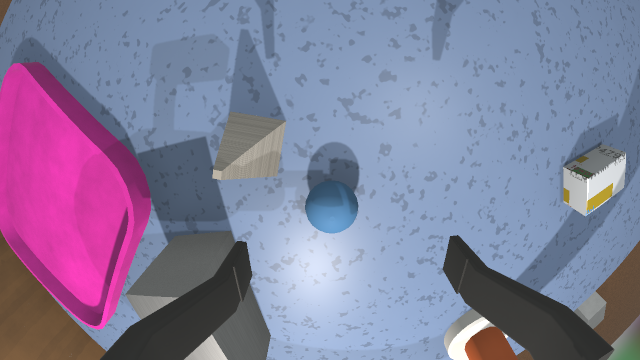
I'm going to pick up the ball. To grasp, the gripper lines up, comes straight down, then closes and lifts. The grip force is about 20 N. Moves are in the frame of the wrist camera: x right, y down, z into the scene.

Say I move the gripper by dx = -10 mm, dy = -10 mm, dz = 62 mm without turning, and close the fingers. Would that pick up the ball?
No.
